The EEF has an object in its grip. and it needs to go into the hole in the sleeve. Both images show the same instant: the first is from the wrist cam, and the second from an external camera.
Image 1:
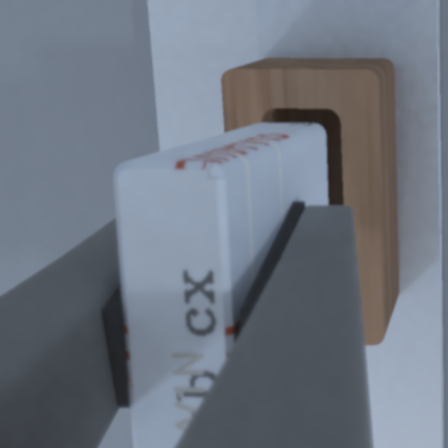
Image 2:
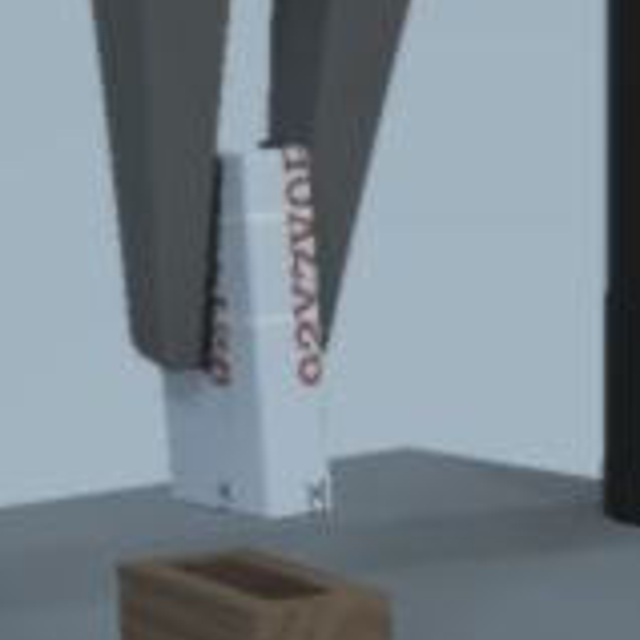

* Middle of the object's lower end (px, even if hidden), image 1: (292, 229)
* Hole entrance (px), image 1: (305, 212)
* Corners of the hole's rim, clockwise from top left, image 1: (260, 108), (340, 108), (347, 310), (272, 310)
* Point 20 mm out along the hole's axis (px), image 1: (280, 240)
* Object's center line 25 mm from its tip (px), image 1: (249, 262)
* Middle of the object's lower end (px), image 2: (250, 507)
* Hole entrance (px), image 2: (250, 578)
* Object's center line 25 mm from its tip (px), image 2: (238, 344)
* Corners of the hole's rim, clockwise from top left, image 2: (164, 565), (233, 556), (341, 591), (269, 601)
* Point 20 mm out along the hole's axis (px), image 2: (247, 450)
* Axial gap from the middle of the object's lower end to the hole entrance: 11.2 mm
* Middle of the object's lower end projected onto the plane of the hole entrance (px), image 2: (252, 578)
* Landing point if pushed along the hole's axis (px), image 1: (305, 214)

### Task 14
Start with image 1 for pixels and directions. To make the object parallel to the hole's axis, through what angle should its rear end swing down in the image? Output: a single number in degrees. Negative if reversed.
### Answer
3

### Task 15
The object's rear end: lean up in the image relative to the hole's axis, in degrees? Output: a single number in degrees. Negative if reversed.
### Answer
3

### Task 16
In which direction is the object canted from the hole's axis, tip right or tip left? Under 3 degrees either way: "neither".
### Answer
neither

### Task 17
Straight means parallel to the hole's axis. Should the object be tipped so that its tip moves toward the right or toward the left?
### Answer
Its tip should move toward the left.

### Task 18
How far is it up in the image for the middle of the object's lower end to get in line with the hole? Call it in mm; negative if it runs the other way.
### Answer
0.4

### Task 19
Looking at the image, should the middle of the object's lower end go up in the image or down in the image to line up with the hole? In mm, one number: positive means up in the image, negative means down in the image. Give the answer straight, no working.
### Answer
0.4

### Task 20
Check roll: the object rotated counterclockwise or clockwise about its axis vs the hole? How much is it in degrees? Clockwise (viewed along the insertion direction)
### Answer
0 degrees

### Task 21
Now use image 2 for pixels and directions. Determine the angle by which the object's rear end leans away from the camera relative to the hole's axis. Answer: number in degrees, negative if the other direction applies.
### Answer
2
